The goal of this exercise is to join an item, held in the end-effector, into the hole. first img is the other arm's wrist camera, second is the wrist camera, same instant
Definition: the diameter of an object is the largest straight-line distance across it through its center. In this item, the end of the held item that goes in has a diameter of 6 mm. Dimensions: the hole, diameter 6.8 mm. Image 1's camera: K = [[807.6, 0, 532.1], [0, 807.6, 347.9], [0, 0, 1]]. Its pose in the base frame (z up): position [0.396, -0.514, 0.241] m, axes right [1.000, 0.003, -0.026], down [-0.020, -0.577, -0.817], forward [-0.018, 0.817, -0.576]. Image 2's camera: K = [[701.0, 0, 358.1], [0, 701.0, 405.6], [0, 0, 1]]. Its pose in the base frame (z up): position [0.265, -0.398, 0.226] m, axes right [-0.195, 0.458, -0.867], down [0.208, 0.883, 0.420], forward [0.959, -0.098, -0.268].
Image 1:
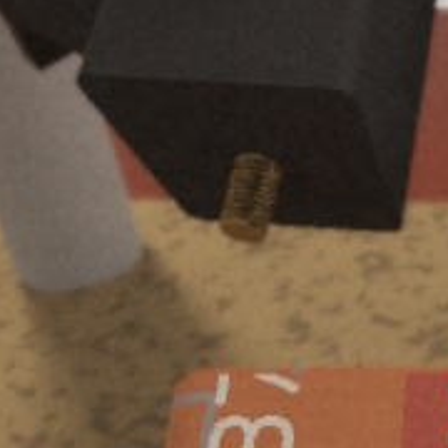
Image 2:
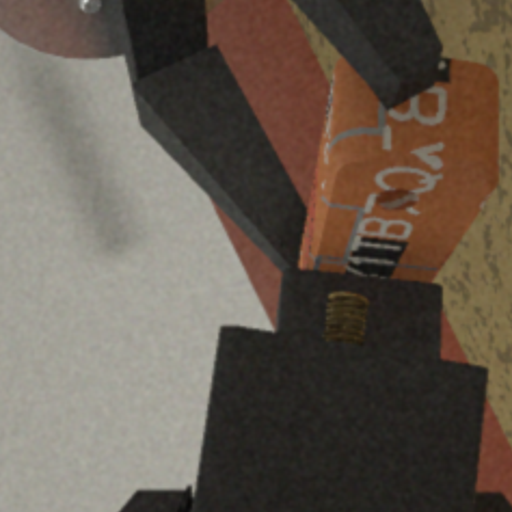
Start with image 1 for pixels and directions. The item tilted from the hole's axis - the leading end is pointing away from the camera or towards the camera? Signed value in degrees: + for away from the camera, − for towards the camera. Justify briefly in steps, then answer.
Leading end at [242, 233]
30 mm back along its center line: [287, 44]
If it were straight, that would be at [270, 53]
The difference has a component of 13.8 px towards the camera
At about 5.02 px/mm, that's 13.8 / 5.02 = 2.7 mm
Its rear end leans asin(2.7 / 30) = 5° that way, so its leading end points away from the camera
=> 5
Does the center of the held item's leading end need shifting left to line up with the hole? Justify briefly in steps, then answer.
Leading end at [242, 233], hole at [289, 400]
Gap along the axis ≈ 19.7 mm
Pushed straight in, it lands at [219, 377]
Its miss has a component of 73.1 px left
Scale that way ≈ 8.68 px/mm
Offset = 73.1 / 8.68 = 8.4 mm
=> No
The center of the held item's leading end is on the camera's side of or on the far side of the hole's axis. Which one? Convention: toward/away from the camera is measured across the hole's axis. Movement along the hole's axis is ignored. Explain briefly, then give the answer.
Image 1: leading end at [242, 233], hole at [289, 400]
Image 2: leading end at [348, 298], hole at [397, 200]
Let g be the gap along the axis, d the offset away from image 1's camera, and s the offset to the right in image 1
s ≈ -8.4 mm
In image 1 it looks 20.4 mm out along the axis: 0.94 g - 0.34 d - 0.01 s = 20.4
In image 2 it looks -6.4 mm across the axis (right is positive): 0.99 d + 0.14 s = -6.4
Solving: g = 19.7 mm, d = -5.3 mm
=> Camera's side
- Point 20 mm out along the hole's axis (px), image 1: [306, 262]
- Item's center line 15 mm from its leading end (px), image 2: [335, 402]
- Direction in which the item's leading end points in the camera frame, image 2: [0.12, -0.98, 0.13]
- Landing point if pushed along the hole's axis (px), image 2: [355, 173]
